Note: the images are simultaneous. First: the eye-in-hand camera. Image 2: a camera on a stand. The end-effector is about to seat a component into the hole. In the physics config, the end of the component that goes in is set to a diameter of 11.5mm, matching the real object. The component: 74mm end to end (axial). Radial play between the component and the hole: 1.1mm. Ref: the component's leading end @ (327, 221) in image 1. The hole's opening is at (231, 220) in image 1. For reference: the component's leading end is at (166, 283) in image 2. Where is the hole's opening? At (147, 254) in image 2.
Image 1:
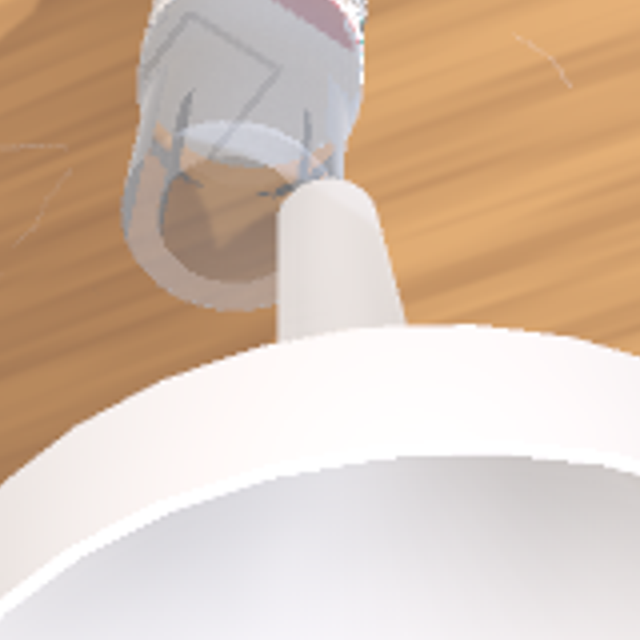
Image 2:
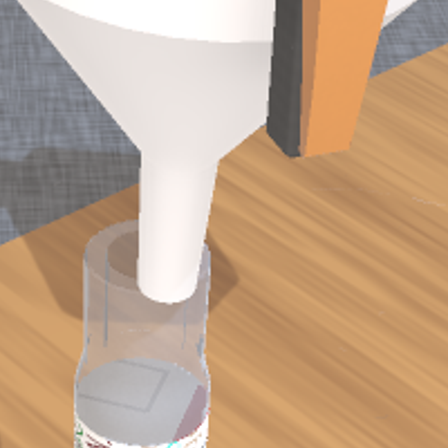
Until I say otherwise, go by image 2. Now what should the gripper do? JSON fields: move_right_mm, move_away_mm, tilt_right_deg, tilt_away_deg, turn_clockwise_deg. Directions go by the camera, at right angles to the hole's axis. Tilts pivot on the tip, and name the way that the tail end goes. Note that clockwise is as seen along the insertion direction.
{"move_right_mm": -3.2, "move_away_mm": 8.2, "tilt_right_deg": -2, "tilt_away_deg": 5, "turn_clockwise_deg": 0}
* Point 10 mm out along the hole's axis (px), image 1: (223, 279)
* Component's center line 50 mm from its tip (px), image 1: (377, 590)
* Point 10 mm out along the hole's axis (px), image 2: (150, 202)
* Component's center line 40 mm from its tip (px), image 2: (189, 63)
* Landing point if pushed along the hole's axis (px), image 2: (166, 286)
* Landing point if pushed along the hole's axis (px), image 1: (327, 218)
